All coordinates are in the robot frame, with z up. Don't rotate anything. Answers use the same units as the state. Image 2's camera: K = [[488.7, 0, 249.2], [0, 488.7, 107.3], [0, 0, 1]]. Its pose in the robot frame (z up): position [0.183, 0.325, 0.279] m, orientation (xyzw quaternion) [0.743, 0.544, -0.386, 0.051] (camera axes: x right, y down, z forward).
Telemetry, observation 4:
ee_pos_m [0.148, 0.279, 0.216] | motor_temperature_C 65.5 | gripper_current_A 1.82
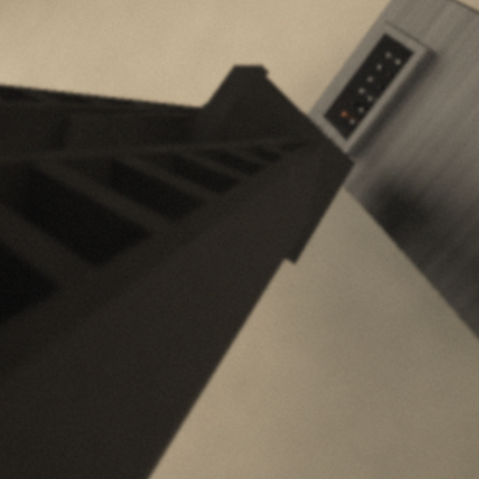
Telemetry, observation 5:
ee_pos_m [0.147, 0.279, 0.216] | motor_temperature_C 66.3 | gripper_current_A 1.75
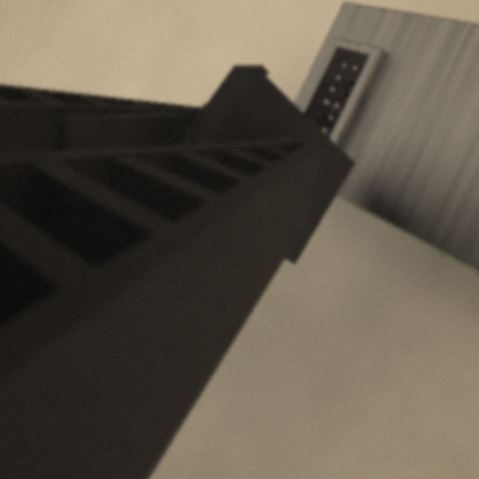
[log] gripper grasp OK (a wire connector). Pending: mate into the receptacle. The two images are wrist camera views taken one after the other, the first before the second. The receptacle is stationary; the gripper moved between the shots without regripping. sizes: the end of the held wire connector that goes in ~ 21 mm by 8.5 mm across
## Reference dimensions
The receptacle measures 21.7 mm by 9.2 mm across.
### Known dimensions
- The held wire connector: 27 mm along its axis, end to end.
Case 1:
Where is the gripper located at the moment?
[0.147, 0.279, 0.216]
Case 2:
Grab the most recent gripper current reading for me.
1.75 A
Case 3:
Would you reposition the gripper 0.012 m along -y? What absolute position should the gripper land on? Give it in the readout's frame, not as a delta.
[0.147, 0.267, 0.216]
